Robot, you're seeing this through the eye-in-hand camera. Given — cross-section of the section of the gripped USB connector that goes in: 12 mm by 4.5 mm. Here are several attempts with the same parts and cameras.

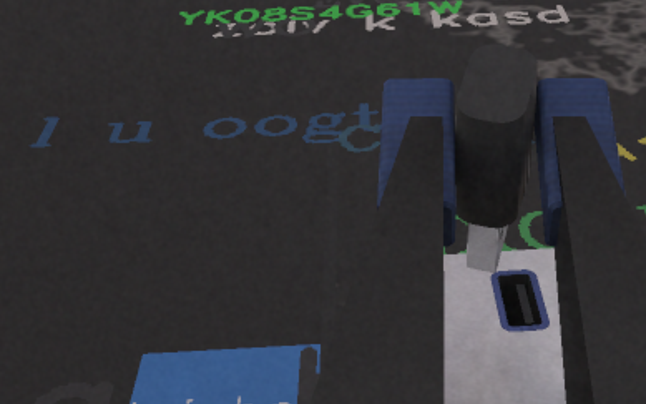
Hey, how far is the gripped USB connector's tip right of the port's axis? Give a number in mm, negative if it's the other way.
-4.8
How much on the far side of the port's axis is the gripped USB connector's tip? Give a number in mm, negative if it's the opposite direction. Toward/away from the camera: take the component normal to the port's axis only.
-2.0
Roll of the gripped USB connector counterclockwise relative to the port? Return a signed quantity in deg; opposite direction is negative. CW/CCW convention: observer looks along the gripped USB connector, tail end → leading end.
-19.5
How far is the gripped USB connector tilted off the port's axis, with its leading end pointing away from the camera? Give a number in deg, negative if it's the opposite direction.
17.2
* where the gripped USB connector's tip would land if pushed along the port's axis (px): (488, 306)
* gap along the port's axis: 12.8 mm

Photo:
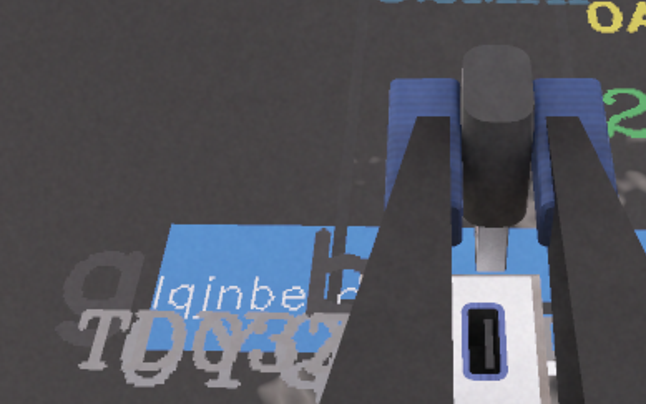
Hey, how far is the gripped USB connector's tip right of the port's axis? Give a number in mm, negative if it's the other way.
0.0
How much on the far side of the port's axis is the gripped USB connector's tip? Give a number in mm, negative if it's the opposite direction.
0.0
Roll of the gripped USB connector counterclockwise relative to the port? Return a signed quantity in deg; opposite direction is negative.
0.0
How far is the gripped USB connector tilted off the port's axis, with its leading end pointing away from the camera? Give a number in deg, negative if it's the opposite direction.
0.0
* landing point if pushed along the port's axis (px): (484, 340)
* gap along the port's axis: 27.9 mm

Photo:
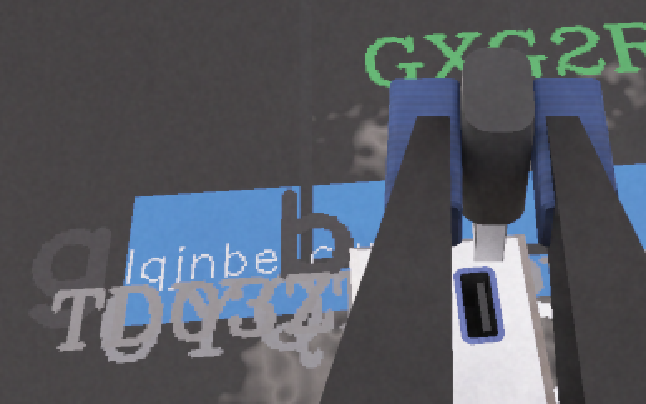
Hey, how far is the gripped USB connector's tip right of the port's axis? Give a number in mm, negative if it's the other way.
0.5
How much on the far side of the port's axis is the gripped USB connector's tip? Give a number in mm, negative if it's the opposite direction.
-2.7
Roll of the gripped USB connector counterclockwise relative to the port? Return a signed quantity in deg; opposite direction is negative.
-5.8
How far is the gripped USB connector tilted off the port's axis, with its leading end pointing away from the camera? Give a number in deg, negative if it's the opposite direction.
0.9
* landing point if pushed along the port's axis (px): (480, 318)
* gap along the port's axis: 27.9 mm

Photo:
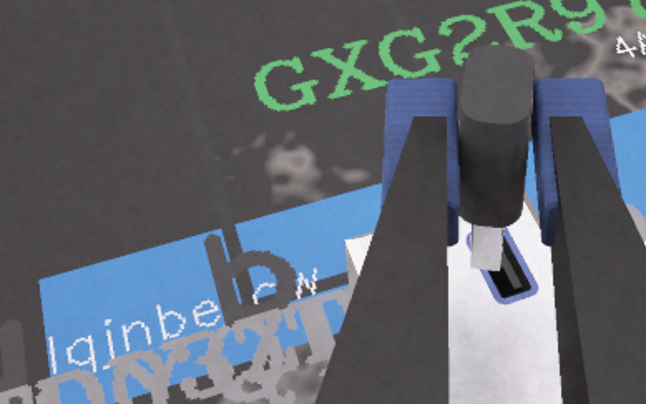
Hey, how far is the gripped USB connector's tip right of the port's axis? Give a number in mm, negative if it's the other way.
-2.3
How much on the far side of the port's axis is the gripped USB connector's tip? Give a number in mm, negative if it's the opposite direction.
-3.9
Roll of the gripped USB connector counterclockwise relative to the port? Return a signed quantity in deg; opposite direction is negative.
-28.6
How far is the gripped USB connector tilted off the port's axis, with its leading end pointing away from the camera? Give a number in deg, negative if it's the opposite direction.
0.0
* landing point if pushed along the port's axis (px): (485, 282)
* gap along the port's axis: 11.6 mm

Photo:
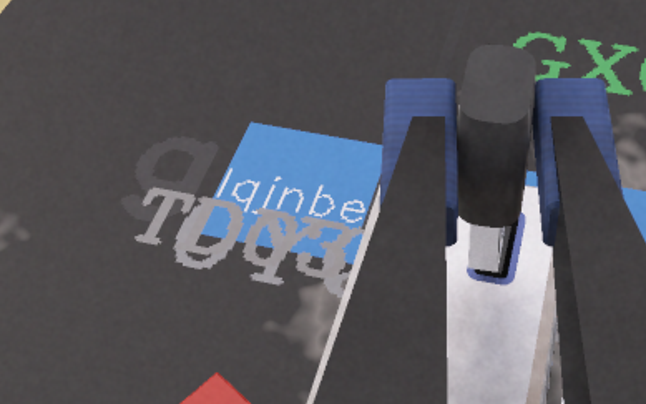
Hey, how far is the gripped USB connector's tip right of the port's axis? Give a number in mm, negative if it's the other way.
-1.4
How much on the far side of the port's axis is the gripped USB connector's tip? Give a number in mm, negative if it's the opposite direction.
-5.3
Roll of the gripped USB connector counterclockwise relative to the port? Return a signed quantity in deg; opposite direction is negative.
2.5
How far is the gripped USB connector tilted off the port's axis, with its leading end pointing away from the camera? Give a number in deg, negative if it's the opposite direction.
0.3
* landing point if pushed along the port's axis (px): (486, 270)
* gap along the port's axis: 8.2 mm

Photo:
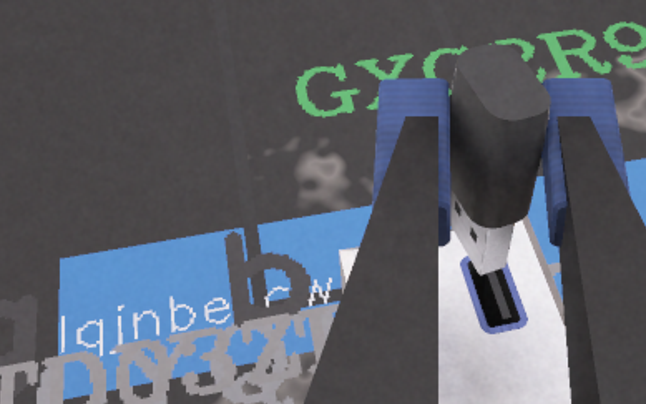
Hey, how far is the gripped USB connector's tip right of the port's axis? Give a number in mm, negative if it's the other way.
-3.4
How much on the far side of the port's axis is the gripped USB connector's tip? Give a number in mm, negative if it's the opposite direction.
0.7
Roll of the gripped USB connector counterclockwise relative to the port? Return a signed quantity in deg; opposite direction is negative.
10.3
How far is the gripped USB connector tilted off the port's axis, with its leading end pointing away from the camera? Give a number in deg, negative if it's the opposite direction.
-1.4
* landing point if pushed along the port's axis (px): (471, 285)
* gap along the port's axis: 11.2 mm

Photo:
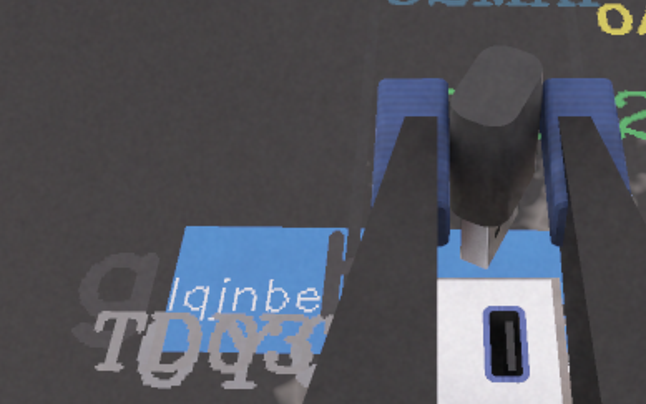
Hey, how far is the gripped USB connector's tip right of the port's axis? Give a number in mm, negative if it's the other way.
-3.7
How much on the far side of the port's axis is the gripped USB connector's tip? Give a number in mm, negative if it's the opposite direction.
0.0
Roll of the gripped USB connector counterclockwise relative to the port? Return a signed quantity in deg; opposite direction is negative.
-26.4
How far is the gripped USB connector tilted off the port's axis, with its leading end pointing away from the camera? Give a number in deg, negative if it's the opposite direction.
2.2
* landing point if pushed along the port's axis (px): (484, 341)
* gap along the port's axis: 29.5 mm

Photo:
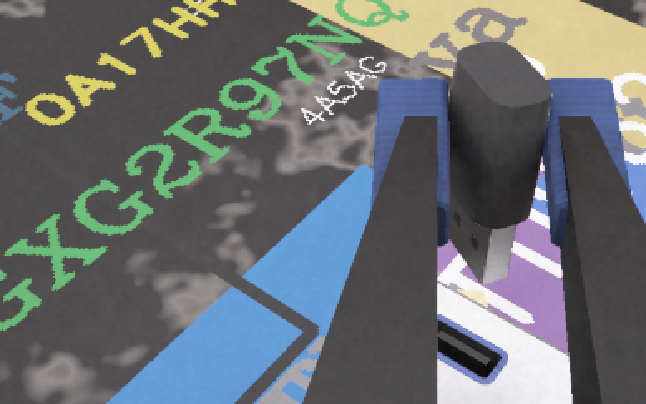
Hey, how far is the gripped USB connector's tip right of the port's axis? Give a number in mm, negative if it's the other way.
0.9
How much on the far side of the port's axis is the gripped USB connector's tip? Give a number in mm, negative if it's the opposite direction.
1.6
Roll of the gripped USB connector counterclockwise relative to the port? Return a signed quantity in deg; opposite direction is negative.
-29.6
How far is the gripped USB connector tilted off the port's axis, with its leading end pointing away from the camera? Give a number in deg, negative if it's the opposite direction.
-5.0
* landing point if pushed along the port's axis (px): (466, 340)
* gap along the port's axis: 21.6 mm
